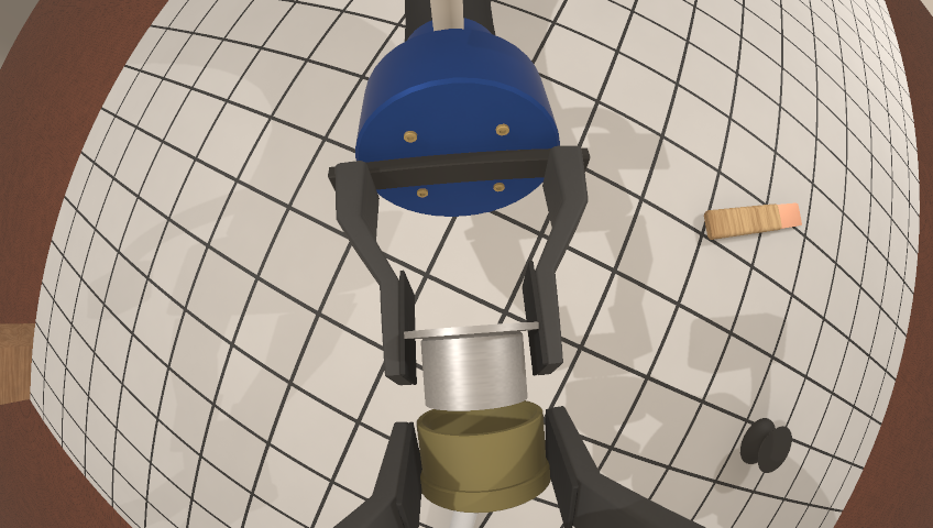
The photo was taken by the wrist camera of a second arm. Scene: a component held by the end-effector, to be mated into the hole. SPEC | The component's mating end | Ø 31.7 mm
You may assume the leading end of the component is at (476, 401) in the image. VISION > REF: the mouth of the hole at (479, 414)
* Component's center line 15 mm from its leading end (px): (472, 353)
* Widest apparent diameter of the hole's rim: 103 px
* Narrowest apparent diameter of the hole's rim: 29 px
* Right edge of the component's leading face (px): (527, 396)
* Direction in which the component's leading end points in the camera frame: [0.07, 0.98, -0.20]
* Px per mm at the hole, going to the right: 3.2
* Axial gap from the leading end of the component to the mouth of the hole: 5.0 mm
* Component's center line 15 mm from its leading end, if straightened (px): (471, 354)
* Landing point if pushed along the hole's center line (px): (477, 416)
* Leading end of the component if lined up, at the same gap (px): (477, 399)
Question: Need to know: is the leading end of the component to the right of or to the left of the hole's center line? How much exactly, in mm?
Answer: Left, 0.5 mm
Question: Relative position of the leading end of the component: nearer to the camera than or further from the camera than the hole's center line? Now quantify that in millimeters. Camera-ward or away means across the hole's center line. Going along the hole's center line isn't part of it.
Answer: Nearer, 1.4 mm
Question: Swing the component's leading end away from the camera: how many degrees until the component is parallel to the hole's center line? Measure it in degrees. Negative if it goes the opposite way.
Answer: +5
